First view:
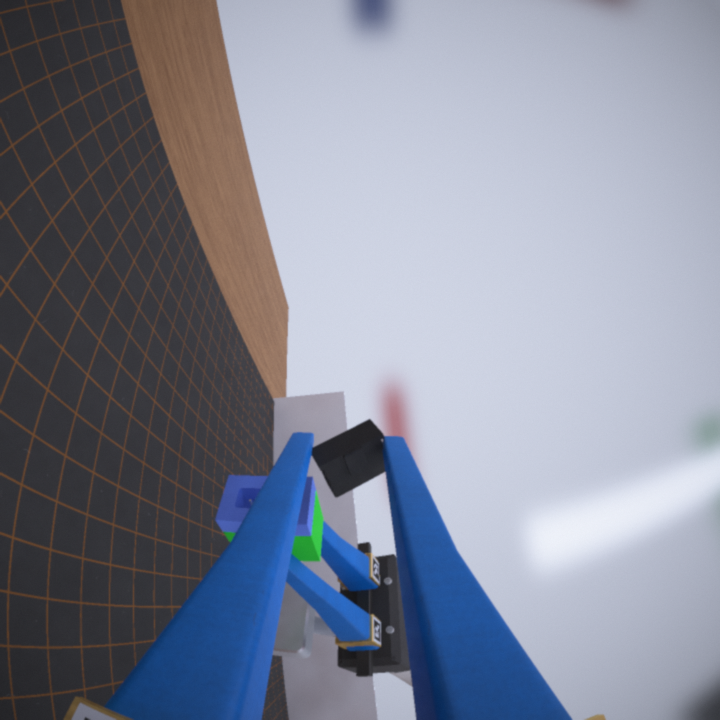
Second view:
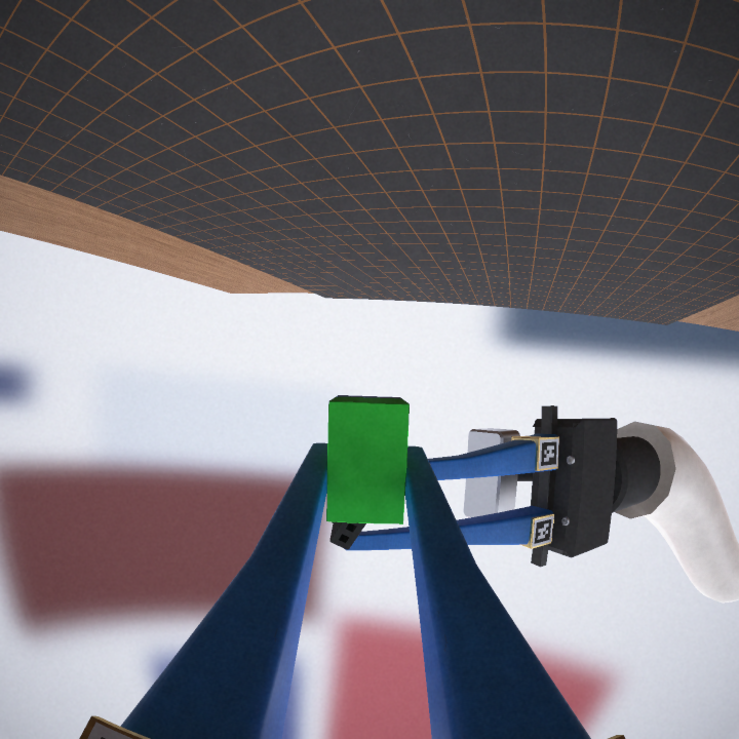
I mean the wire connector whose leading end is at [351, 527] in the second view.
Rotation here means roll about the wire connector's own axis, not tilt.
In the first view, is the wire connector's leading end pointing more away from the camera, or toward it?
Away
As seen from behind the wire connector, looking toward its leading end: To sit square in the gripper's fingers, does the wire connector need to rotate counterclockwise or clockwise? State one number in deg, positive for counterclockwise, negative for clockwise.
-27.3
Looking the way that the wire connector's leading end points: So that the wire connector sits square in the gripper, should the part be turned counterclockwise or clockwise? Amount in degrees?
27.3° clockwise
